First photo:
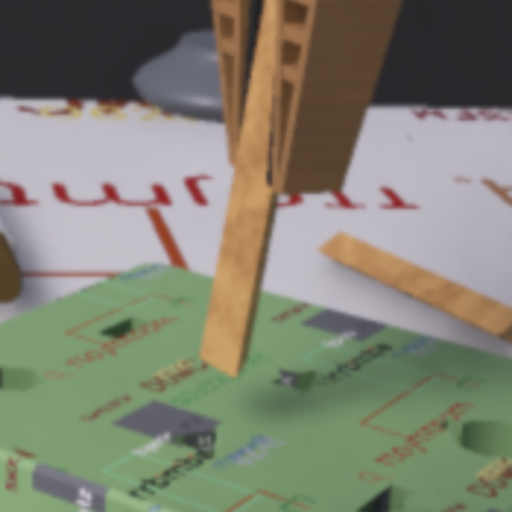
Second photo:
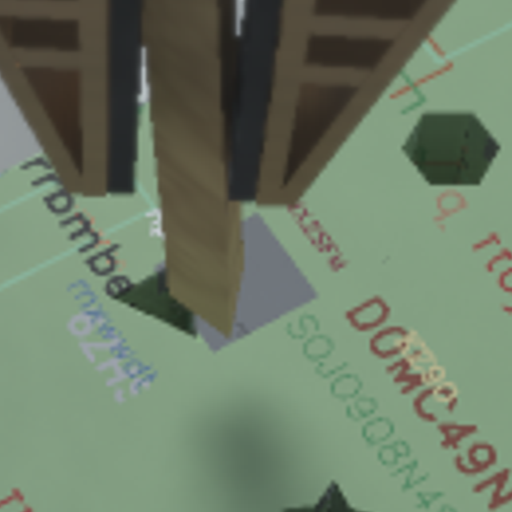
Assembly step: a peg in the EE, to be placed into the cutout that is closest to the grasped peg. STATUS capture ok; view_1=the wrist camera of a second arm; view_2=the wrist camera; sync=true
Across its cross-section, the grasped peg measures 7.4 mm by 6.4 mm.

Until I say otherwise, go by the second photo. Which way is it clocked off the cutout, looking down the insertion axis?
Clockwise
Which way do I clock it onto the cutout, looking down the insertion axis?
Counterclockwise
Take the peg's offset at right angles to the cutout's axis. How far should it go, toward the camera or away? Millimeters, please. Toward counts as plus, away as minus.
-6.0 mm
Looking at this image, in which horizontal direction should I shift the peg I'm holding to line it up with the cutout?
To the left.
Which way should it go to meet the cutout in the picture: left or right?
Left
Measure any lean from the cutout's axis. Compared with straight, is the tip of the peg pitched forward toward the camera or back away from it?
The tip is pitched back away from the camera.
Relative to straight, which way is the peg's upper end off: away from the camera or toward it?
Its upper end is off toward the camera.
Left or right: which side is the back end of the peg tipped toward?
Left
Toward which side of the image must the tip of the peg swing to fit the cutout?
Left
